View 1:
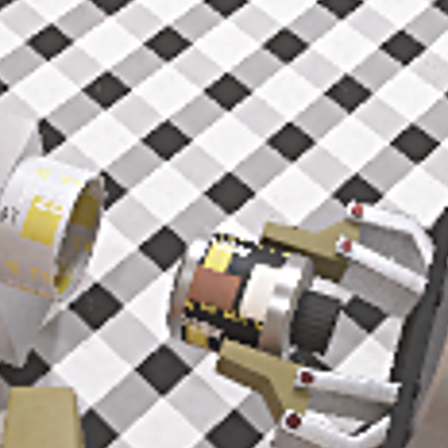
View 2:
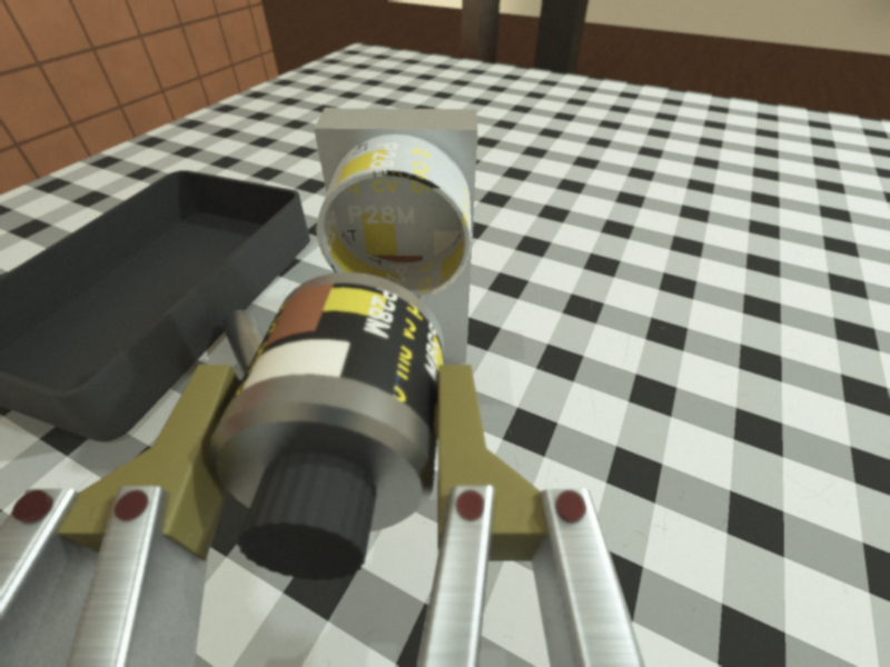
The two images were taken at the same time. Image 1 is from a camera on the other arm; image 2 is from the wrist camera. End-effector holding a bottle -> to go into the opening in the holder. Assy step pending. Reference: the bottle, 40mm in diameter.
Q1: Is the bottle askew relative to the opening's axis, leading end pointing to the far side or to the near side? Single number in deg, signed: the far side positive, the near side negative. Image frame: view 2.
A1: 4
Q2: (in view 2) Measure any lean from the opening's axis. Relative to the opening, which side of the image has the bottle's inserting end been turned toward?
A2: Right
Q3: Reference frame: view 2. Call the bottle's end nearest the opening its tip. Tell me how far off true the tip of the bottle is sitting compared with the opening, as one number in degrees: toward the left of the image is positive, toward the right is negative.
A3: -3°
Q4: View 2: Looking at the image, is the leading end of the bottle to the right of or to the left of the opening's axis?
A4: Left
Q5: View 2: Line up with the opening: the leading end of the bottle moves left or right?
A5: Right
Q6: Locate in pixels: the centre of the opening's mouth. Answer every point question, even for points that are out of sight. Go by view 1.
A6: (80, 239)
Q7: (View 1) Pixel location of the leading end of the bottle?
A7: (186, 282)
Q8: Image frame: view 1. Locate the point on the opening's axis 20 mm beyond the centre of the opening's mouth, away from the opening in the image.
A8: (133, 256)
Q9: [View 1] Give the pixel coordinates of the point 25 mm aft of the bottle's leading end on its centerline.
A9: (255, 303)
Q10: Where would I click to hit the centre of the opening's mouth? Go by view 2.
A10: (394, 243)
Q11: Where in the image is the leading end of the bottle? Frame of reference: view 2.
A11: (362, 337)
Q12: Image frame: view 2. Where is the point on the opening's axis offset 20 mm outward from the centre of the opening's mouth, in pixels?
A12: (387, 285)
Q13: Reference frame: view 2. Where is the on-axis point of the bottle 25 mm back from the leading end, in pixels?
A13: (339, 418)
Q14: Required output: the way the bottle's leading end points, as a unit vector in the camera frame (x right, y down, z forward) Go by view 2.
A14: [0.05, -0.65, 0.76]
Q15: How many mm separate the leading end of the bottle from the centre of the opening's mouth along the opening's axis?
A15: 41 mm
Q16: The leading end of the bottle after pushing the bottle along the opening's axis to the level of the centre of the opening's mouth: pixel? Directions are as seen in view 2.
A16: (381, 241)
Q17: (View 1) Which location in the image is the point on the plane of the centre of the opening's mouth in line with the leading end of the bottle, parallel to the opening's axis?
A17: (76, 246)
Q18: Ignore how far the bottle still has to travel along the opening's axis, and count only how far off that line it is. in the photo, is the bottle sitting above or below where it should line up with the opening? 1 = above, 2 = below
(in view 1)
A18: 2
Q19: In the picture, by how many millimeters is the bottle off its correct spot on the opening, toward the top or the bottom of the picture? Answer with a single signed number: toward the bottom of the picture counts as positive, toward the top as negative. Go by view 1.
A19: +3 mm
